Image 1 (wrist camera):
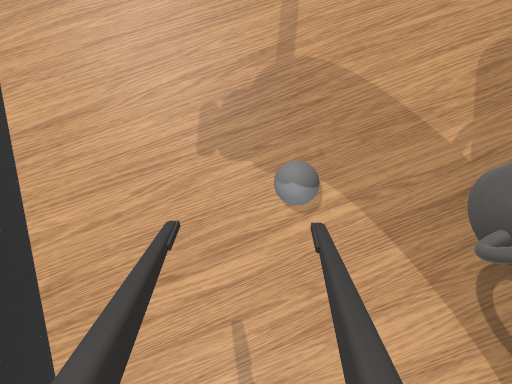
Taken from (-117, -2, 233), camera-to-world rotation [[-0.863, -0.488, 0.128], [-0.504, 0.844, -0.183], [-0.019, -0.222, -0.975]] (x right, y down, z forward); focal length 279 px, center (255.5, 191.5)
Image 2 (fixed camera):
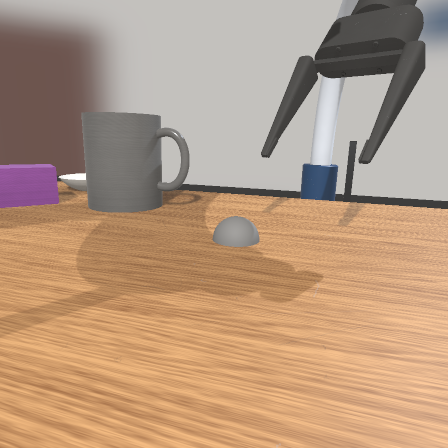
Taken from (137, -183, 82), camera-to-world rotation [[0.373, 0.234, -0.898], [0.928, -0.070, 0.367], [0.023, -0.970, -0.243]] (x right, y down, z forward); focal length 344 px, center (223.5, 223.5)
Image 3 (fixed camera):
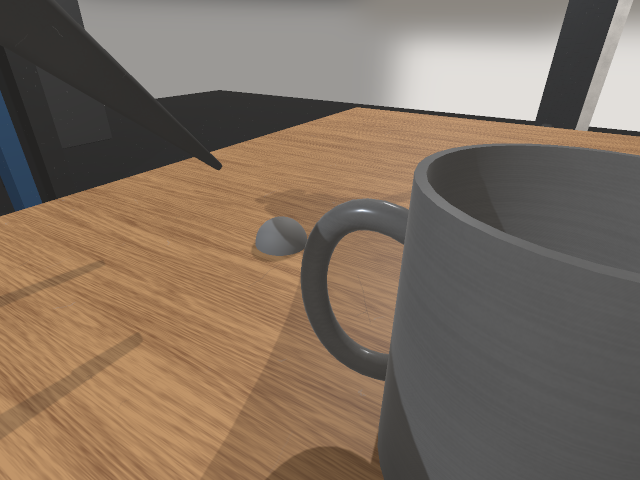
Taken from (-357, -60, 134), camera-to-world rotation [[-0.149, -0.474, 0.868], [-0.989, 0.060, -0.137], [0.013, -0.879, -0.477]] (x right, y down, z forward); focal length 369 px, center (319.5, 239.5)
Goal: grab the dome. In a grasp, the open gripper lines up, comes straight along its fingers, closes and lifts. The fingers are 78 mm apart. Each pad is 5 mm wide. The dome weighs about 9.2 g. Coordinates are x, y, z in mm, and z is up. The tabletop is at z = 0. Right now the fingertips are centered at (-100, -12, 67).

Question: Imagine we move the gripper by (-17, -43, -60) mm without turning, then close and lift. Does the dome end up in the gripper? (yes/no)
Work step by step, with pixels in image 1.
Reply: Open fingertips: (245, 197) and (340, 198)
Their height above the table: 7 mm
Way in: clear.
The fingers overlap it by 4 mm from their tips.
They only catch its edge, so the first finger pushes it aside.
Answer: no
